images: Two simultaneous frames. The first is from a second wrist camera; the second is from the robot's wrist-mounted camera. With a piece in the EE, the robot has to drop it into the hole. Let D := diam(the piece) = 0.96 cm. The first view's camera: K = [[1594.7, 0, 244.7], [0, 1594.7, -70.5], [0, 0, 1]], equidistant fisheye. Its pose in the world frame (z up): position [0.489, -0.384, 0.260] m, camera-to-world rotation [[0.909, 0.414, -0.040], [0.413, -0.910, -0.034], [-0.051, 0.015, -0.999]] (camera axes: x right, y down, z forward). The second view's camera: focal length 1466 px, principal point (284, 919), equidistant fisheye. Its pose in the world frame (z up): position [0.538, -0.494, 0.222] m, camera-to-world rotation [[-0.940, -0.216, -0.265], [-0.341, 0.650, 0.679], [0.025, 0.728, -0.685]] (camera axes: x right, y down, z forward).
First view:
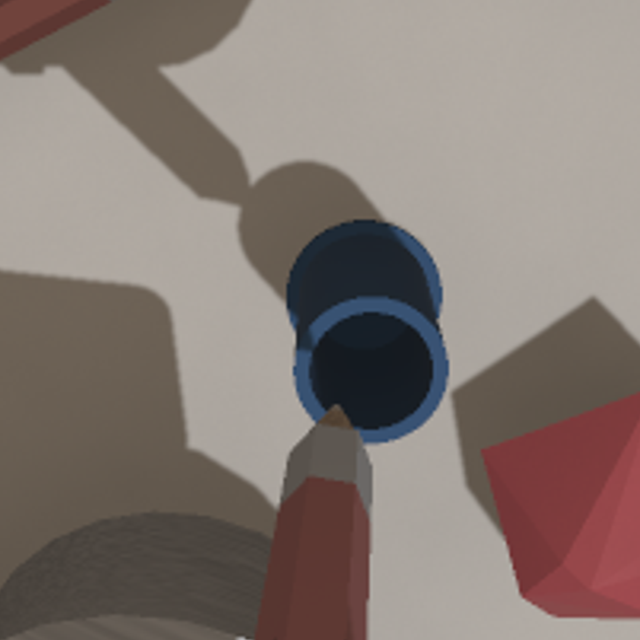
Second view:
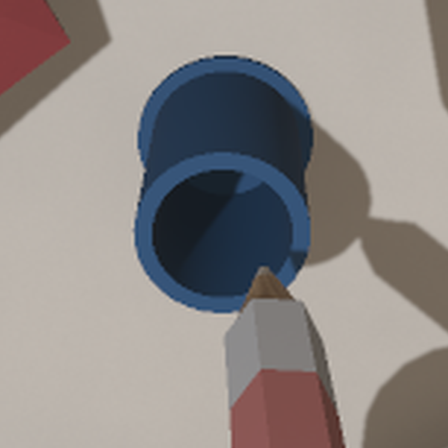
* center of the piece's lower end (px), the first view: (336, 408)
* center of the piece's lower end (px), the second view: (263, 269)
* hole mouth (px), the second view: (222, 234)
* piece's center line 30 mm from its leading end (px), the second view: (280, 385)
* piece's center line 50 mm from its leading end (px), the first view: (318, 573)
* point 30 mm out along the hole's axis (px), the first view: (377, 446)
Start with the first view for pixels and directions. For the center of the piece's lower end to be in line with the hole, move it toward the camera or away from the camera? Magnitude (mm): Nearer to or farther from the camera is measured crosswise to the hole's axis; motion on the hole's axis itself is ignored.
0 mm
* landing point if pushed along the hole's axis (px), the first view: (335, 375)
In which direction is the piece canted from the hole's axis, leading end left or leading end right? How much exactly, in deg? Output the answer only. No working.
right, 2°
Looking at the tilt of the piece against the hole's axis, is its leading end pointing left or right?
right
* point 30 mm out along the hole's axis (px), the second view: (219, 336)
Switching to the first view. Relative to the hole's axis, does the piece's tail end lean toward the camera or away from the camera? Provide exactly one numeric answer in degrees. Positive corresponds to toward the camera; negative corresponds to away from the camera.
0
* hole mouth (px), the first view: (371, 371)
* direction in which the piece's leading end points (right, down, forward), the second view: [-0.06, -0.72, 0.69]
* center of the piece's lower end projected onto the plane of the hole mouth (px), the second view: (262, 226)
